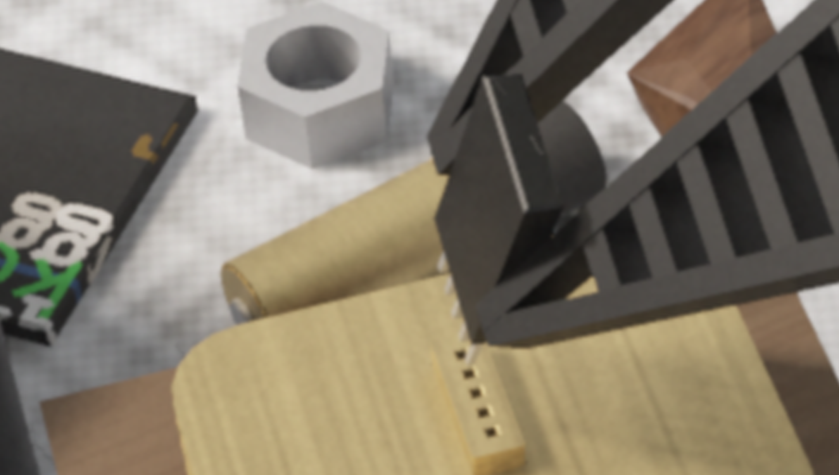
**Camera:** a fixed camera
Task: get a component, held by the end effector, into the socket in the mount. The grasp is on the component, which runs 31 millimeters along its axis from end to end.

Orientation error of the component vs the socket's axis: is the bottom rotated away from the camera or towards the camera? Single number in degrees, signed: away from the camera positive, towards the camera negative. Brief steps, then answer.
Bottom at [456, 314]
30 mm back along its center line: [521, 146]
If it were straight, that would be at [436, 85]
The difference has a component of 54.6 px towards the camera
At about 8.16 px/mm, that's 54.6 / 8.16 = 6.7 mm
Its upper end leans asin(6.7 / 30) = 13° that way, so its bottom points away from the camera
Final answer: 13
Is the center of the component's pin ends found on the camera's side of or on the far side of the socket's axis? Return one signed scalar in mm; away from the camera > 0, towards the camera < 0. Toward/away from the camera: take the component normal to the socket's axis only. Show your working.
Bottom at [456, 314], socket at [476, 392]
Gap along the axis ≈ 6.4 mm
Pushed straight in, it lands at [460, 359]
Its miss has a component of 34.2 px away from the camera
Scale that way ≈ 7.93 px/mm
Offset = 34.2 / 7.93 = 4.3 mm
Final answer: 4.3
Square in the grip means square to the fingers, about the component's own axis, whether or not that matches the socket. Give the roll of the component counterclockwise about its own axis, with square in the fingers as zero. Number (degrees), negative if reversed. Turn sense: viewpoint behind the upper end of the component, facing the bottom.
0
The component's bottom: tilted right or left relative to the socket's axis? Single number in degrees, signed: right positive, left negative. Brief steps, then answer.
Bottom at [456, 314]
30 mm back along its center line: [521, 146]
If it were straight, that would be at [436, 85]
The difference has a component of 78.8 px right
At about 11.58 px/mm, that's 78.8 / 11.58 = 6.8 mm
Its upper end leans asin(6.8 / 30) = 13° that way, so its bottom points left
Final answer: -13
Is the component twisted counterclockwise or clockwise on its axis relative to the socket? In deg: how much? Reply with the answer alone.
0°
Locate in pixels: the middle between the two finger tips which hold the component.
[475, 241]
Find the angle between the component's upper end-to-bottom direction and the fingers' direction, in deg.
24
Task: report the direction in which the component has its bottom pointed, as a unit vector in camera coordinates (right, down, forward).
[-0.22, 0.45, 0.86]
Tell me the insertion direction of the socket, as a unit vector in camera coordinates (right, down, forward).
[0.02, 0.64, 0.77]
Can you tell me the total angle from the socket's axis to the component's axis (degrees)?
19
